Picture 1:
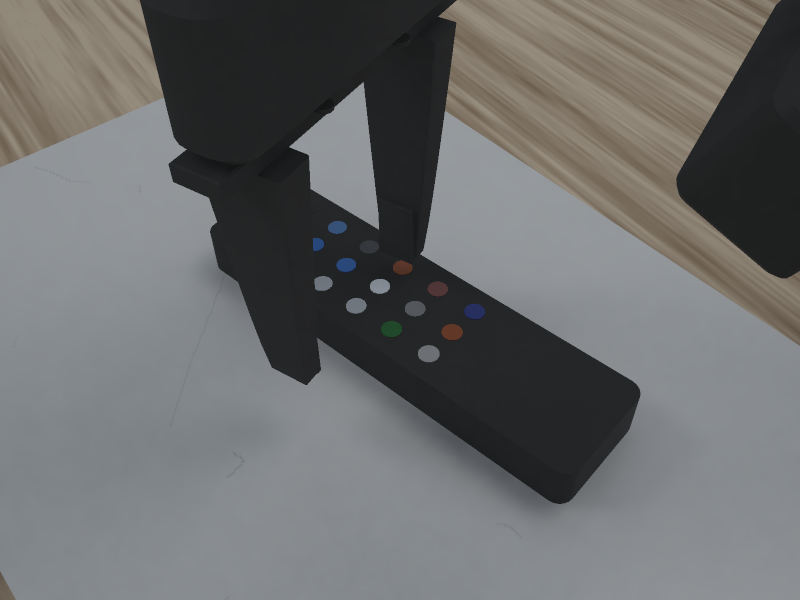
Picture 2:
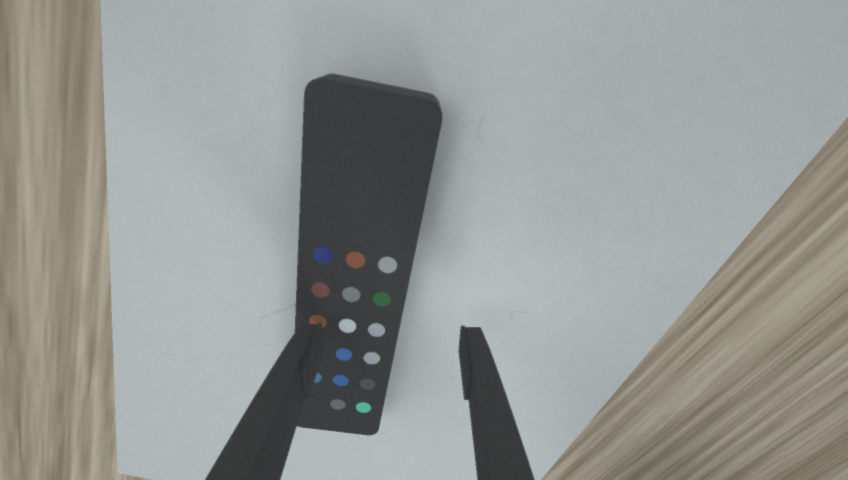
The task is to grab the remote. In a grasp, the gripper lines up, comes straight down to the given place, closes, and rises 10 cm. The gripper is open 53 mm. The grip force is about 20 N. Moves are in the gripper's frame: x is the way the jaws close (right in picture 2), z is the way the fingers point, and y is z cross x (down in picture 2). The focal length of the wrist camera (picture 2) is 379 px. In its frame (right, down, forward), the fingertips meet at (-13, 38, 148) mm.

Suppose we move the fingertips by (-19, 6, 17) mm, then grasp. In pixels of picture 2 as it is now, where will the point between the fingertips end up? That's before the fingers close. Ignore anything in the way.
(351, 319)

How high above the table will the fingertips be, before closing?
8 mm

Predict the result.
It's held firmly, and lifts cleanly.
